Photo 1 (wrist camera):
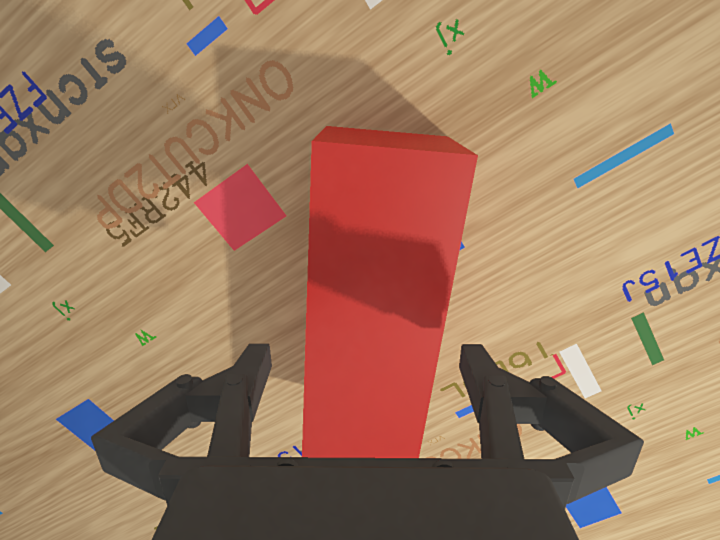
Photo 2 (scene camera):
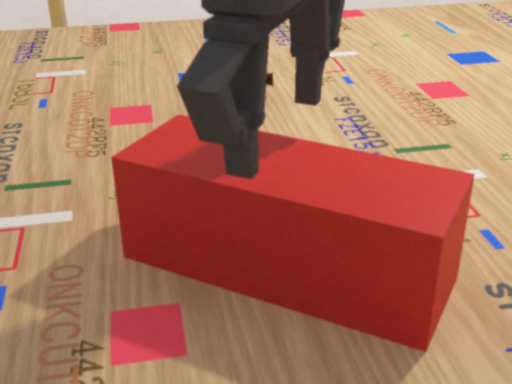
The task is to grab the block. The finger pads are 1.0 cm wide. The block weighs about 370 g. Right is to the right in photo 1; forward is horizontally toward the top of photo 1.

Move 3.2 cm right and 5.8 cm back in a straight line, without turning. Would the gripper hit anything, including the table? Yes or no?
No
